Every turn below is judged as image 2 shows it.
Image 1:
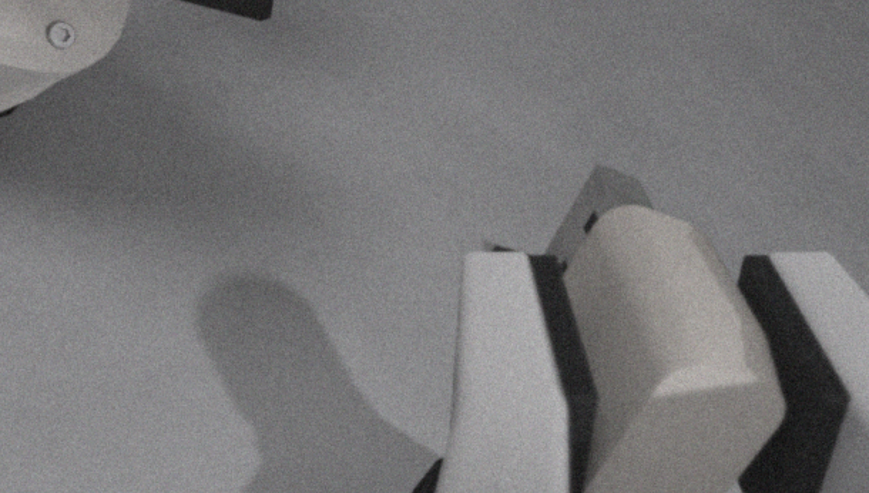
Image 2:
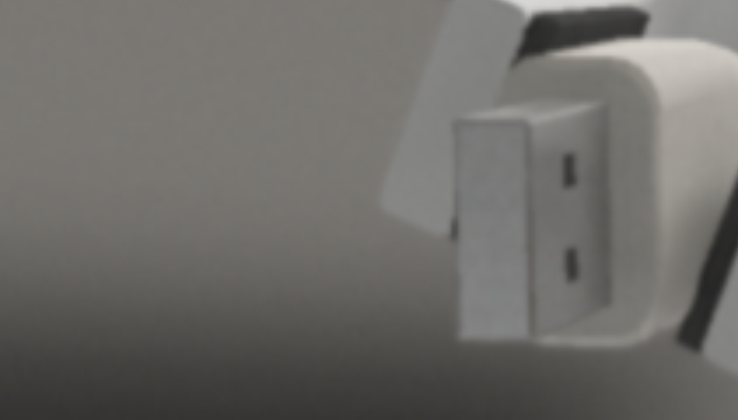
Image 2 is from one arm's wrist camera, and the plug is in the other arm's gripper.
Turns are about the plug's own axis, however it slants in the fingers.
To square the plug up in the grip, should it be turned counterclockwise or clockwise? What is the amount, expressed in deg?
Clockwise, 22°

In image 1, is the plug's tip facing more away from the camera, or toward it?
Away

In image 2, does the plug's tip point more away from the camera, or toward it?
Toward

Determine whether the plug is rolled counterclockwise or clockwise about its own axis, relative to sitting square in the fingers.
Counterclockwise
